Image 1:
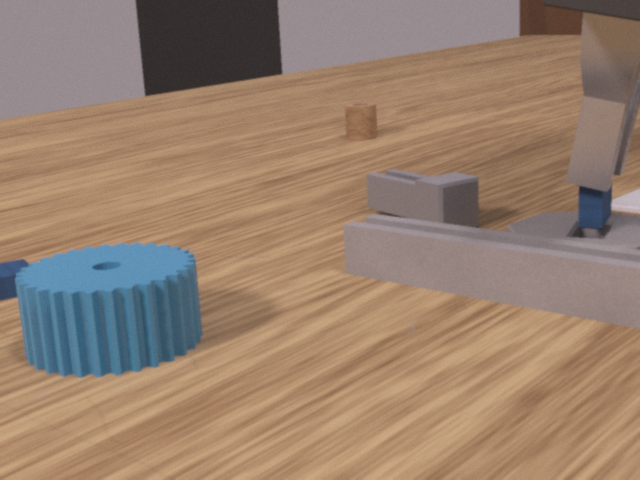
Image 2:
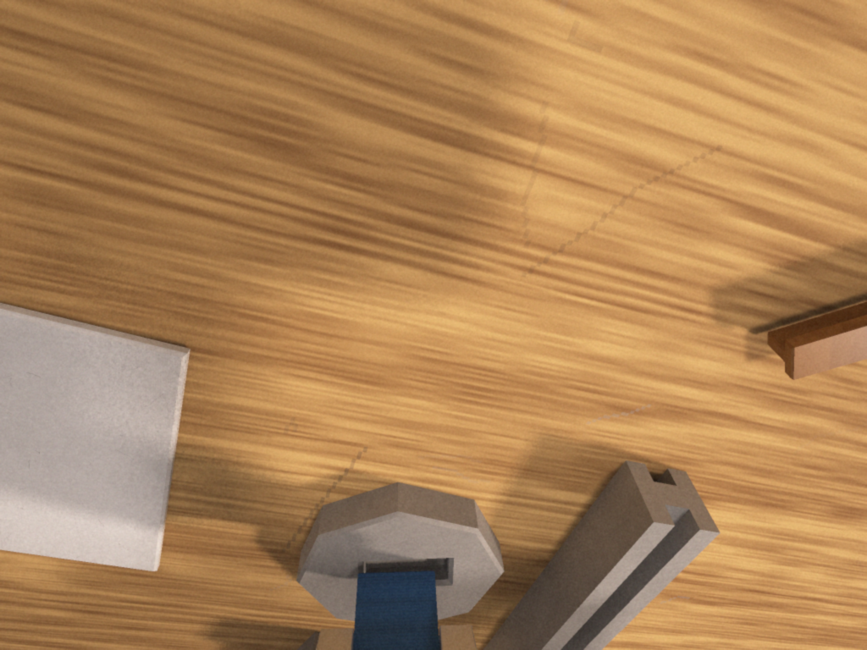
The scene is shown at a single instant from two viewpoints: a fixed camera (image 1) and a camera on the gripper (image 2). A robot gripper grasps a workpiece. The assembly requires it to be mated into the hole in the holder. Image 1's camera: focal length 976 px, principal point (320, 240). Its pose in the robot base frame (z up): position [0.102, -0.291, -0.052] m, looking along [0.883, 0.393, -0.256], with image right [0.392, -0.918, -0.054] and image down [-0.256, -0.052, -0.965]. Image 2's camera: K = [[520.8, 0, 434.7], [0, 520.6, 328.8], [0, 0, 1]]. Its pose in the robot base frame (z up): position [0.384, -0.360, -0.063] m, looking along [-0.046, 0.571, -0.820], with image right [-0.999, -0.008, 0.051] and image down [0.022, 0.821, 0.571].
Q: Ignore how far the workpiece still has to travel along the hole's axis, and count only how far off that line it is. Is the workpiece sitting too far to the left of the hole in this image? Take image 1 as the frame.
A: No

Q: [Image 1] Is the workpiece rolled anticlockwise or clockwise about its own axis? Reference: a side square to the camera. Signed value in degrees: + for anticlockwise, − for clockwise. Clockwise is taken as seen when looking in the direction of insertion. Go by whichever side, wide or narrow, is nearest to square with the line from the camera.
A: -10

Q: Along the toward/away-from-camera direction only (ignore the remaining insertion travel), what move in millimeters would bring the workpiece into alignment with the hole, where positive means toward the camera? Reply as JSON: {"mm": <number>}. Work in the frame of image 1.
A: {"mm": 2}

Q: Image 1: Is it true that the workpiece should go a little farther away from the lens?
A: No

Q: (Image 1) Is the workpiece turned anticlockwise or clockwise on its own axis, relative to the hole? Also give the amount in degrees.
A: 2° clockwise
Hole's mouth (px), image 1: (590, 229)
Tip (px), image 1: (595, 222)
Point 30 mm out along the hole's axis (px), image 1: (592, 127)
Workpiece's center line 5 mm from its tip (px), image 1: (595, 205)
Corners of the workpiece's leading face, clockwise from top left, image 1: (590, 215), (609, 216), (600, 229), (580, 228)
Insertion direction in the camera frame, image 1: [0.05, 0.97, 0.26]
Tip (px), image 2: (396, 579)
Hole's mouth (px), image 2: (406, 574)
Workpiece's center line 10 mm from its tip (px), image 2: (396, 627)
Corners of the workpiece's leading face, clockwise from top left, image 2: (360, 572), (432, 570), (431, 585), (361, 587)
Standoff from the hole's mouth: 2 mm
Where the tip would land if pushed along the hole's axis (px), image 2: (396, 572)
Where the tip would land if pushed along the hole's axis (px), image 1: (595, 227)
